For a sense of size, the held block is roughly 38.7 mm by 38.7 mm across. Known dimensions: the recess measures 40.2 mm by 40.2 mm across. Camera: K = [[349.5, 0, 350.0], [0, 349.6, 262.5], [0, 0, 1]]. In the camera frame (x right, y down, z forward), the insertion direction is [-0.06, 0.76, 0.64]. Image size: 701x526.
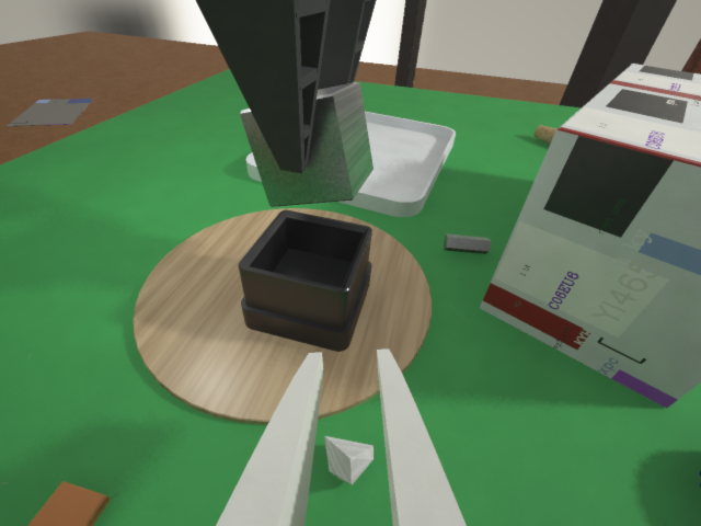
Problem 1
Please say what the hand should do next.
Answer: Tilt the held block's upper end 13° right and 11° to the near side, pivoting on its lower end. Shift the held block 6.7 mm left and 21.2 mm to the near side. Then guide it straight in.
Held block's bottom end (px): [325, 188]
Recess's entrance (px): [310, 244]
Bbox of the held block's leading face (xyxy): [272, 171, 372, 206]
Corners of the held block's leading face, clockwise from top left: [272, 206], [303, 178], [372, 171], [352, 200]
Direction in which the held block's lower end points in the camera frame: [0.19, 0.85, 0.49]
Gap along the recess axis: 17.1 mm
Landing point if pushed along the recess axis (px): [324, 219]
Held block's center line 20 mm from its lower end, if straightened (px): [325, 146]
